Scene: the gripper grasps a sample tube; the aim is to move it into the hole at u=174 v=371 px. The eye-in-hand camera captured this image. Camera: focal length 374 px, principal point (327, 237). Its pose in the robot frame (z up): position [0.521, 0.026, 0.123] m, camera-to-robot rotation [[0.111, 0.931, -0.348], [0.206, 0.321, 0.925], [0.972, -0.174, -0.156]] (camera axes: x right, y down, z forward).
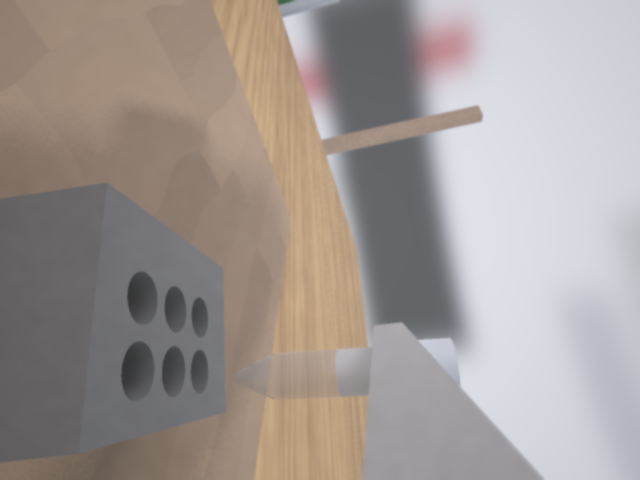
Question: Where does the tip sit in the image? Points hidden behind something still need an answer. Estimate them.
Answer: (237, 377)

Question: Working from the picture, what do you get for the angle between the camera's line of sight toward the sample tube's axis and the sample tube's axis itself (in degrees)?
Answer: 68°

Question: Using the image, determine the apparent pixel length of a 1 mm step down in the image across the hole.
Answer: 4.1

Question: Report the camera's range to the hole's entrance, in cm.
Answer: 11.0 cm

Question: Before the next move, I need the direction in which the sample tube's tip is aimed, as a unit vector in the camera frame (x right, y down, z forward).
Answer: [-0.99, 0.10, 0.13]

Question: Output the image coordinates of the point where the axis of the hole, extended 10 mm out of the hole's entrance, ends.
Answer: (211, 366)

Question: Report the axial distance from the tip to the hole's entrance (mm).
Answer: 19.0 mm

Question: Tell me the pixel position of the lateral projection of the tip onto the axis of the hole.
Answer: (245, 362)

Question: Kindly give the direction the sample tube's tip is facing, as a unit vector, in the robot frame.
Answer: [-0.06, -0.05, -1.00]

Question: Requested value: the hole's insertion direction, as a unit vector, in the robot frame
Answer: [0.00, -0.11, -0.99]

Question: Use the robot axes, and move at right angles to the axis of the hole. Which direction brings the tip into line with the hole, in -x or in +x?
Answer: -x

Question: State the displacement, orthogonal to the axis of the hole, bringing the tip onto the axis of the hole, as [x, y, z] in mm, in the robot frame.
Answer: [-3.7, 6.9, -0.8]

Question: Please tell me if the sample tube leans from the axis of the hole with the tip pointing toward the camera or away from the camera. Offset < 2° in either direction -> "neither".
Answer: Away

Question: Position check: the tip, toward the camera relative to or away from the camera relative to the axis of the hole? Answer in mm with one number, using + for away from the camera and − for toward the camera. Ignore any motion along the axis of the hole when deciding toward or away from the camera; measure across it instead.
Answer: -7.1

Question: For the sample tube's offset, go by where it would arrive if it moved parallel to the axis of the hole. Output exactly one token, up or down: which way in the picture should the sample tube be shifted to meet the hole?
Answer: up

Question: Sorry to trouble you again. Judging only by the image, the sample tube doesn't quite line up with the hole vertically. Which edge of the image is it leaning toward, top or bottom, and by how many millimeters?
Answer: Bottom, 3.4 mm
